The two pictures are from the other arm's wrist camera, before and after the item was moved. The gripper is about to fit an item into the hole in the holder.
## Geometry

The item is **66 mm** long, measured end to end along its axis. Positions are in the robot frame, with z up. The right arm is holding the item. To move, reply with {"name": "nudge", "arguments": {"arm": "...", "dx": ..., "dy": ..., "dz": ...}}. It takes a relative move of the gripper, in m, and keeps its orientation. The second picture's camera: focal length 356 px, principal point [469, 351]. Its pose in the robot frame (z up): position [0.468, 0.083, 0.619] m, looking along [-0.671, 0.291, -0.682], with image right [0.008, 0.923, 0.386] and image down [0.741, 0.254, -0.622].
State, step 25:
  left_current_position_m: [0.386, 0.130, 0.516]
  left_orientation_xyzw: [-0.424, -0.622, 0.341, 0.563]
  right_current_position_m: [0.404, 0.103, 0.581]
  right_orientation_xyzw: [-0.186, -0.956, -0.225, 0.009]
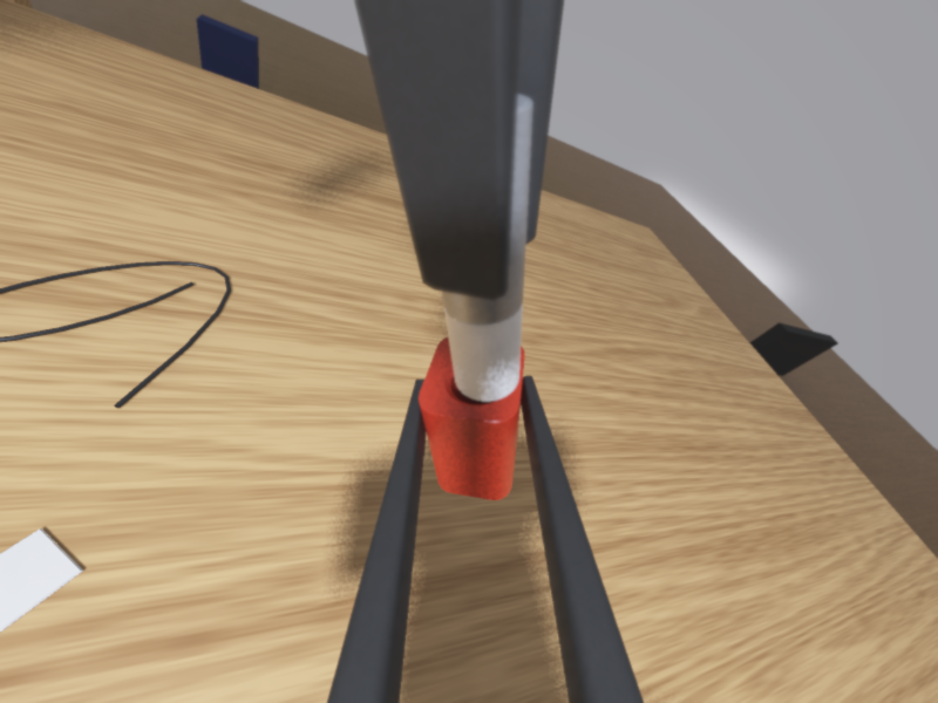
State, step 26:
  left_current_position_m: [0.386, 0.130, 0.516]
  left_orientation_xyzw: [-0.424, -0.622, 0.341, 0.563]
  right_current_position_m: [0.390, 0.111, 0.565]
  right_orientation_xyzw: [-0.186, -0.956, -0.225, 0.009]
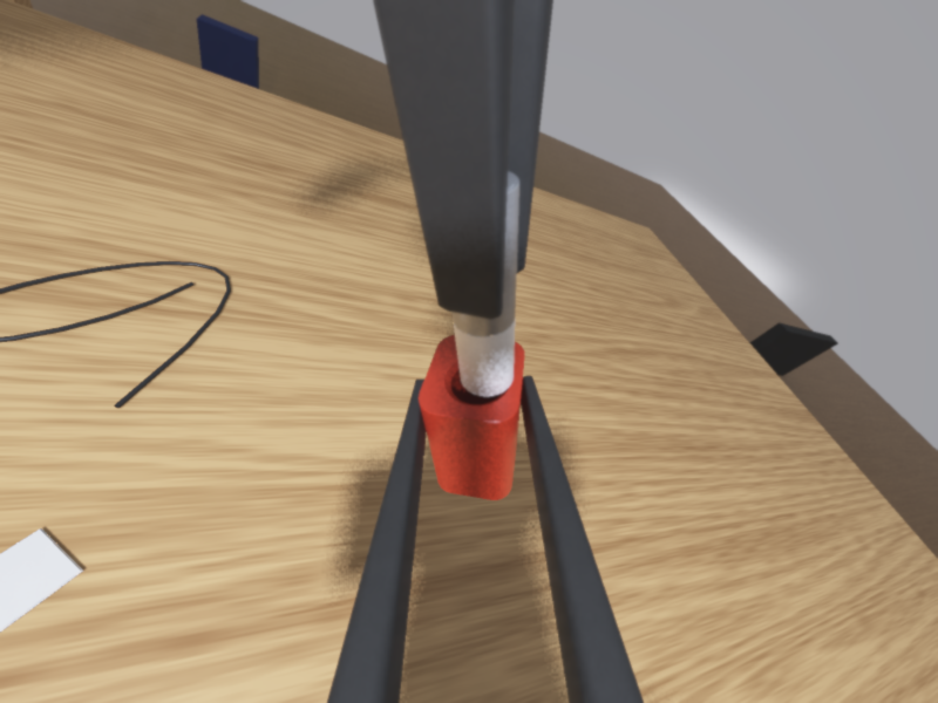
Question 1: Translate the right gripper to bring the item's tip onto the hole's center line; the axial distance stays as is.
{"name": "nudge", "arguments": {"arm": "right", "dx": 0.001, "dy": -0.003, "dz": -0.001}}
